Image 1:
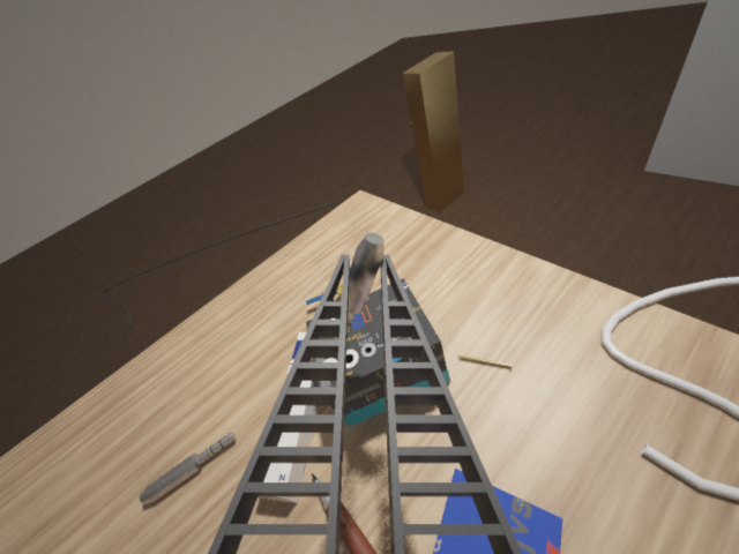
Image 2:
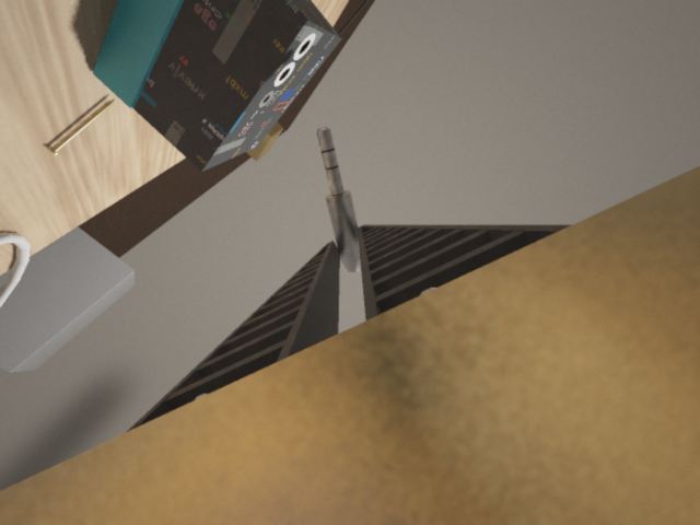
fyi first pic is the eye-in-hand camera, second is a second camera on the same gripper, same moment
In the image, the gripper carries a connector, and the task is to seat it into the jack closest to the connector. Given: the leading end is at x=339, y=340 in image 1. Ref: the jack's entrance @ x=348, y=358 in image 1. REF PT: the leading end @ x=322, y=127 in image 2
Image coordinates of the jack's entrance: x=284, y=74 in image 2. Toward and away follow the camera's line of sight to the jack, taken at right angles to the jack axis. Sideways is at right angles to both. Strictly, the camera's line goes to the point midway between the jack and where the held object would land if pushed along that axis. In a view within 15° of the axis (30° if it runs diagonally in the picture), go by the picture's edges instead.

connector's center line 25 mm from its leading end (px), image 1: x=349, y=310
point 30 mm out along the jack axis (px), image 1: x=332, y=333
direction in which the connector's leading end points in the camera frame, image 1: [-0.26, 0.75, 0.61]
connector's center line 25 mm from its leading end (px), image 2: x=335, y=184
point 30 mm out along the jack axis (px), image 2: x=334, y=130
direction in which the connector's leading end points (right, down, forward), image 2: [-0.21, -0.89, -0.41]
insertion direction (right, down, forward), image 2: [-0.69, -0.68, -0.25]
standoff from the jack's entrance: 2.59 cm
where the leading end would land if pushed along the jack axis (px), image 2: x=278, y=78
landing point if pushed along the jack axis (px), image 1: x=353, y=361

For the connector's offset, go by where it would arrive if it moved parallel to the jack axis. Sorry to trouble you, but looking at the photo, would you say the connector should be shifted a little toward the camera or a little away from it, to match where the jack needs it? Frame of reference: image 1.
away

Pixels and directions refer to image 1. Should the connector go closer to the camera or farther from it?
Farther

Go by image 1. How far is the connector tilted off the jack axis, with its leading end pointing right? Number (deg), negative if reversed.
-30

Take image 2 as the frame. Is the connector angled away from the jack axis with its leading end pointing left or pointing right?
right

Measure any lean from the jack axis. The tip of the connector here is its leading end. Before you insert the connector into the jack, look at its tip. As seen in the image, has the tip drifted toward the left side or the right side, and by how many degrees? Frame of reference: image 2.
The right side, 31 degrees
